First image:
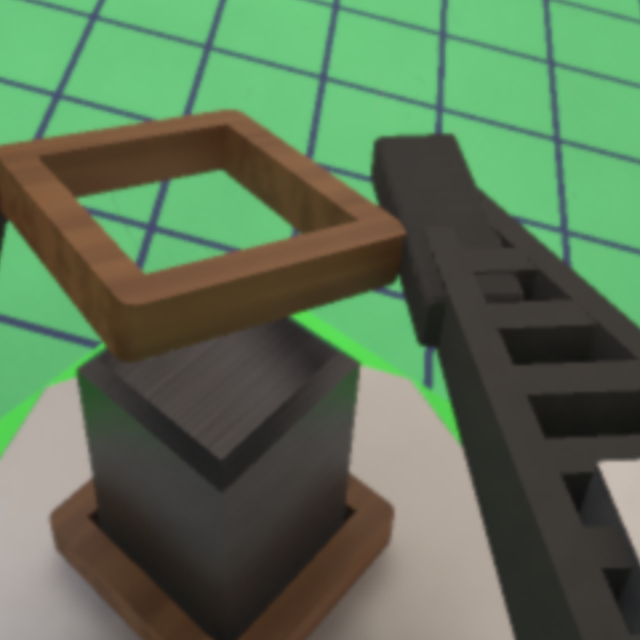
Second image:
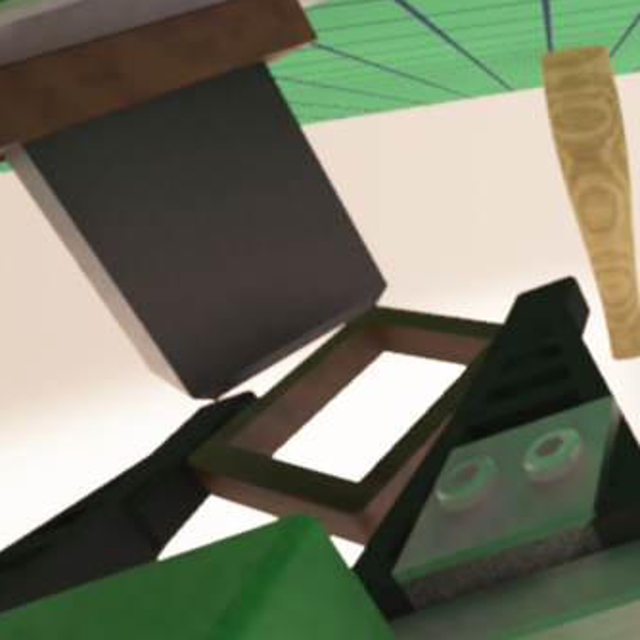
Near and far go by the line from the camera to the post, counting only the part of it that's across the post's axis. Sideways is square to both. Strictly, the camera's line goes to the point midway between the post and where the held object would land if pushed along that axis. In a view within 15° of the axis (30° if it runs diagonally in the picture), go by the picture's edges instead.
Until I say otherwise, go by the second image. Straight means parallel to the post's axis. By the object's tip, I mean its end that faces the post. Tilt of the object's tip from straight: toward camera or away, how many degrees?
Toward, 13°
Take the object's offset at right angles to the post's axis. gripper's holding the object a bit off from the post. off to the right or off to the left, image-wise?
to the right
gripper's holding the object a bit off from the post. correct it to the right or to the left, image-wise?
to the left
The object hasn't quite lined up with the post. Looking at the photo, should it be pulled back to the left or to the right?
It should be pulled back to the left.
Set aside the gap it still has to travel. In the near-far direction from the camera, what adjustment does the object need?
Move it nearer the camera.
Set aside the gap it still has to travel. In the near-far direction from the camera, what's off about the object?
It's too far from the camera.
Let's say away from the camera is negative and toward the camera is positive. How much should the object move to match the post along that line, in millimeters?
+3.5 mm
